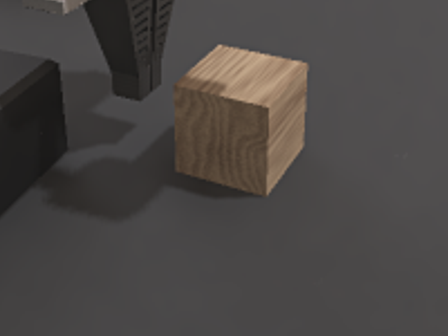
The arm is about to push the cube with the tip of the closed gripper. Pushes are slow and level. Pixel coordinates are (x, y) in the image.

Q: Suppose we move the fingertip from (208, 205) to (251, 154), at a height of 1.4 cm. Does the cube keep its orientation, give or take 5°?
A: No.
